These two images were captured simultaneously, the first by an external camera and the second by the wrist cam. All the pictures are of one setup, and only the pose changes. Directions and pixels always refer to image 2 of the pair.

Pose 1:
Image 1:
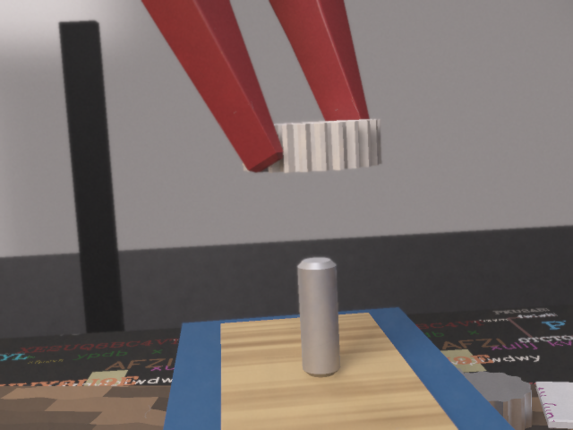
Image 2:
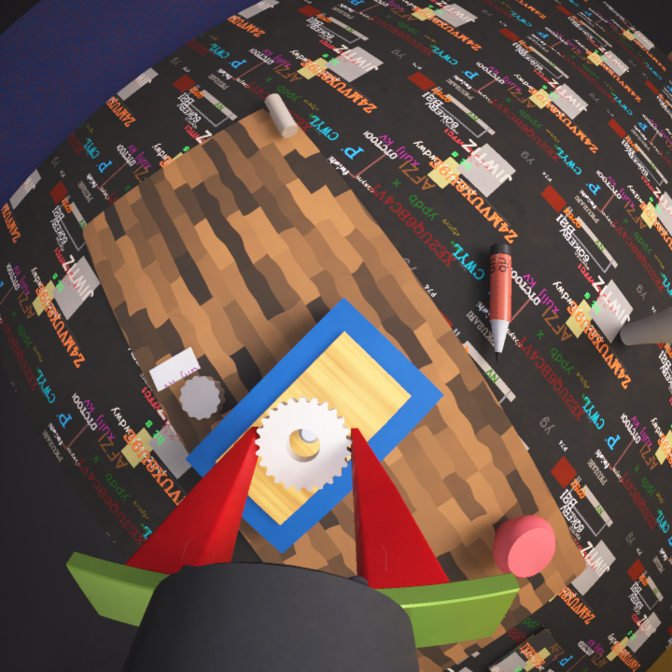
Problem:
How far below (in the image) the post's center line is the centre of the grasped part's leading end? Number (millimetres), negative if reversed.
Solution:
0.0
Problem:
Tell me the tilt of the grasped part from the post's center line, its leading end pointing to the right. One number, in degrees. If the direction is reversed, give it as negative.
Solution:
0
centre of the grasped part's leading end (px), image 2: (305, 441)
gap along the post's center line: 26.9 mm

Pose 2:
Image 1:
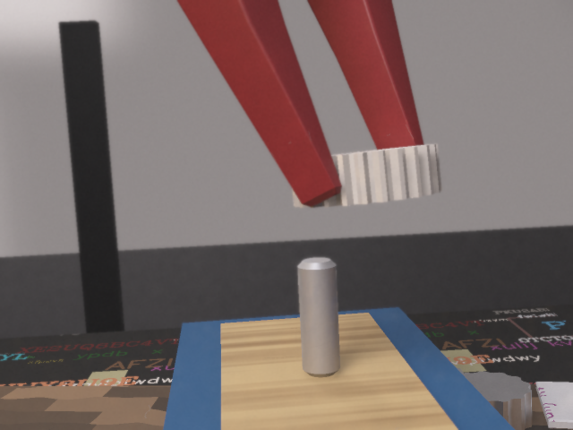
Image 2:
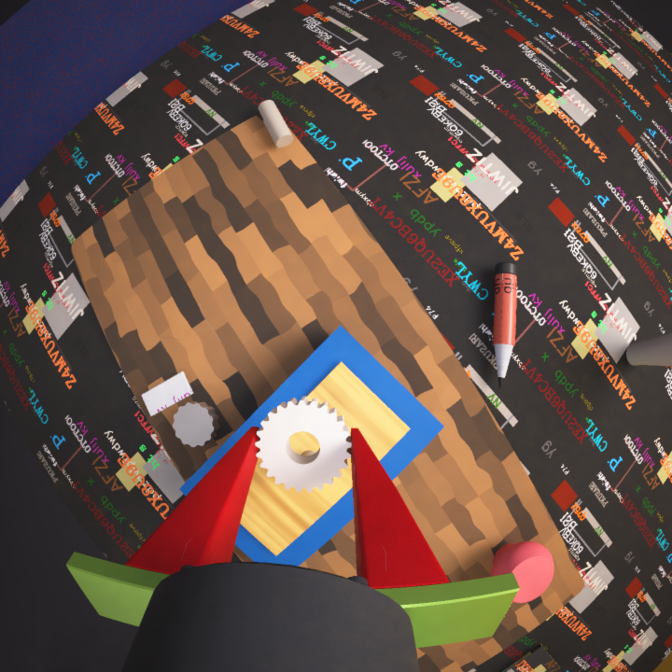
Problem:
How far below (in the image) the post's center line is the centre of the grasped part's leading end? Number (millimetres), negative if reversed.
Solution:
-19.5
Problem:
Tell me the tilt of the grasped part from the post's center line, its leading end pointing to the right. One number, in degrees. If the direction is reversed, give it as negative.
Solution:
0
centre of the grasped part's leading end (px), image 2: (305, 440)
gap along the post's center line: 18.8 mm

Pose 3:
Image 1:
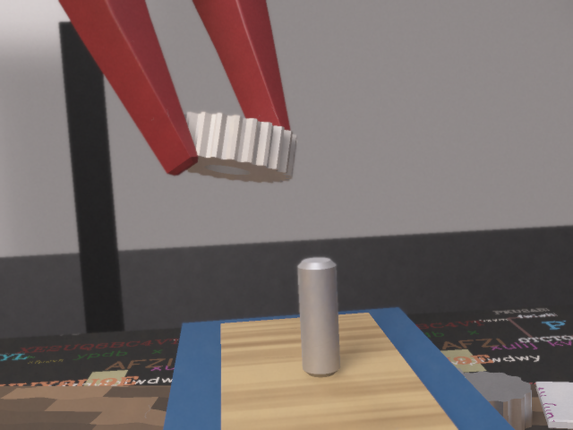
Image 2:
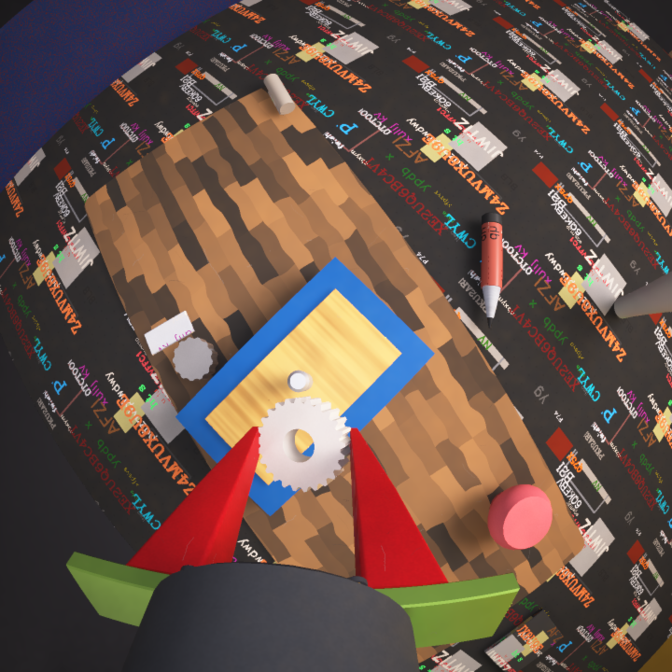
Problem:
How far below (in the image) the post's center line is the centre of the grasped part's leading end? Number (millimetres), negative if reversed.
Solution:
26.0
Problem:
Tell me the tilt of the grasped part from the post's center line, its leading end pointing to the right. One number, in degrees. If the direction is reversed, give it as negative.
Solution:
17
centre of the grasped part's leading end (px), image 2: (309, 441)
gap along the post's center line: 26.3 mm

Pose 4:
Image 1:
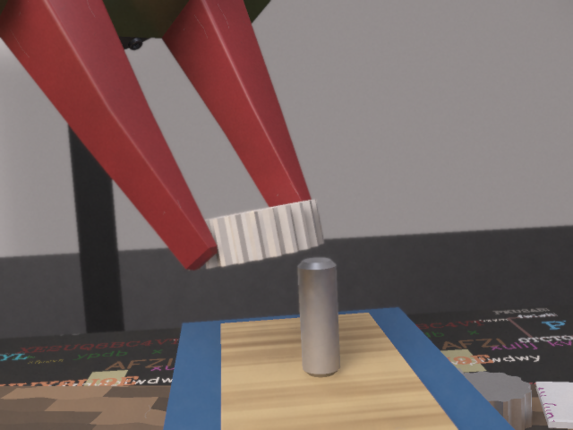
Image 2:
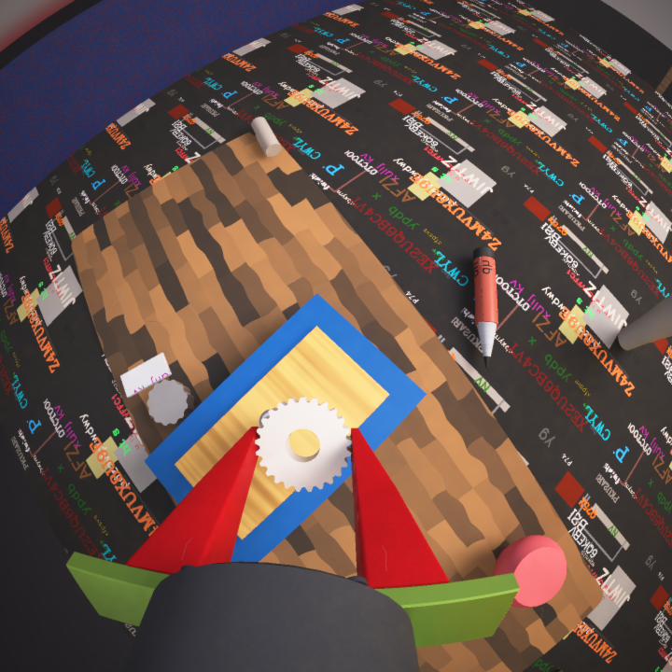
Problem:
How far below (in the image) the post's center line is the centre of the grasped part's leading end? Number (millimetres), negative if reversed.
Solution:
8.7
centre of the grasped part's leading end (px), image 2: (305, 441)
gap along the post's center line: 3.5 mm

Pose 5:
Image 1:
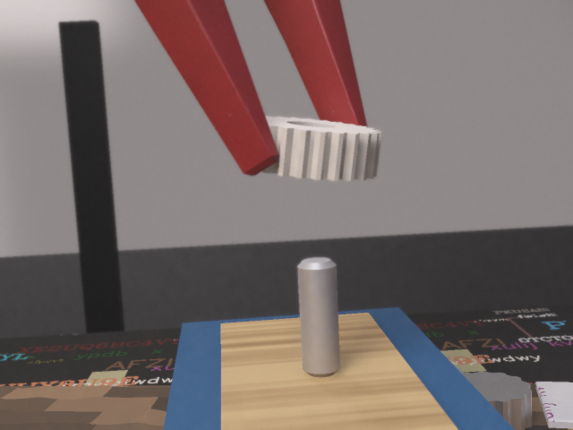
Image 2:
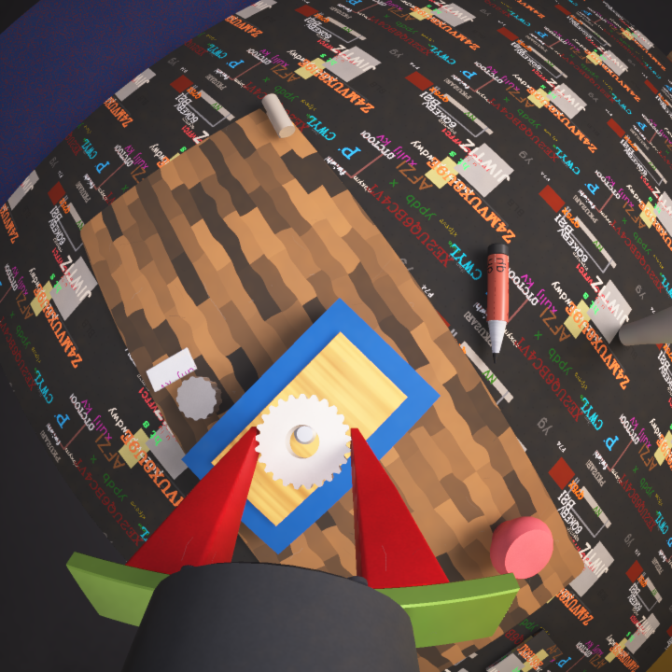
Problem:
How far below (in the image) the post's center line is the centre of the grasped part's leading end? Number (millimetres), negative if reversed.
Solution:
-0.2
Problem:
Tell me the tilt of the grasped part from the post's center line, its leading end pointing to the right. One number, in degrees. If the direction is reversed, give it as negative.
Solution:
2
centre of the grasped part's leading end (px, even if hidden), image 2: (305, 441)
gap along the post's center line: 26.6 mm
